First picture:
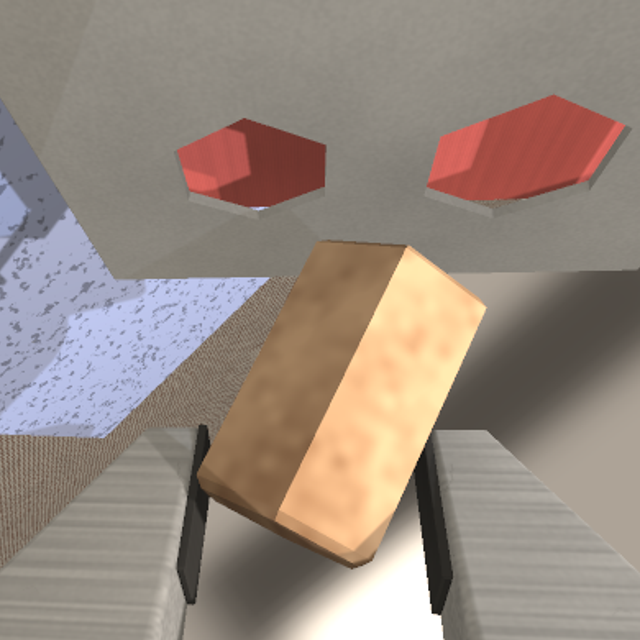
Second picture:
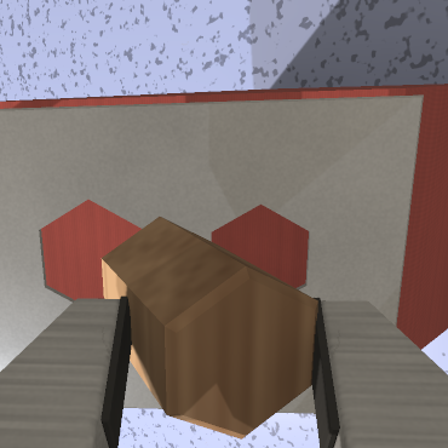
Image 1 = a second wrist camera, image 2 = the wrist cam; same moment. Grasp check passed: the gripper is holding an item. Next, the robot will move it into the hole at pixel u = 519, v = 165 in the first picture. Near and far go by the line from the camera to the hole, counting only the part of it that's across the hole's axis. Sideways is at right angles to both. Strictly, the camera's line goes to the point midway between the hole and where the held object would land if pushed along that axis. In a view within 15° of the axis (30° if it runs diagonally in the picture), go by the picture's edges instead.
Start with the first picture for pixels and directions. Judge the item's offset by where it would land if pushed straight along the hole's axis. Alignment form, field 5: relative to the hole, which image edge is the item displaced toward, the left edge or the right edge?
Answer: Left edge
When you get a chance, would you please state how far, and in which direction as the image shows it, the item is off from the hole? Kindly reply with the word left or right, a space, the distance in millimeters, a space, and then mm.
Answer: left 17.0 mm
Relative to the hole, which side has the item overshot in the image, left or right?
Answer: Left
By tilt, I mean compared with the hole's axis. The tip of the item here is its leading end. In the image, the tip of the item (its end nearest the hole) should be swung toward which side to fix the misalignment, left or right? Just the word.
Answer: left
